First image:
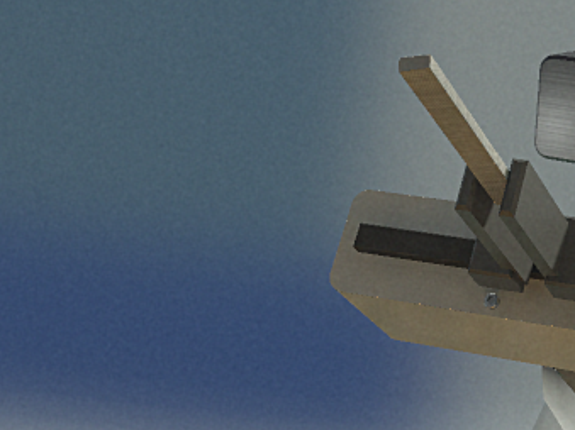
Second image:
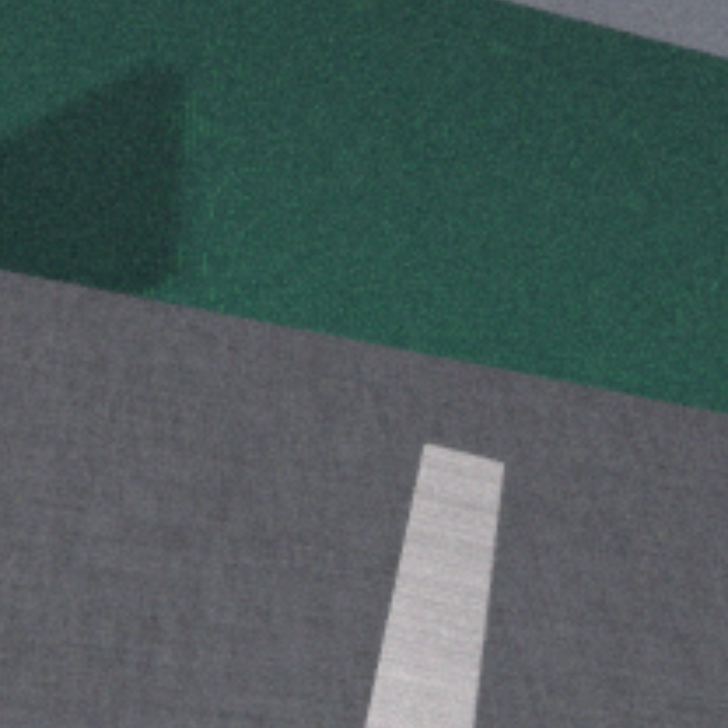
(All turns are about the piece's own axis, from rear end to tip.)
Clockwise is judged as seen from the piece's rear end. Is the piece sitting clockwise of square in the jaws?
yes
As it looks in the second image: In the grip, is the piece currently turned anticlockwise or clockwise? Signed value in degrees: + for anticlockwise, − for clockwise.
-13
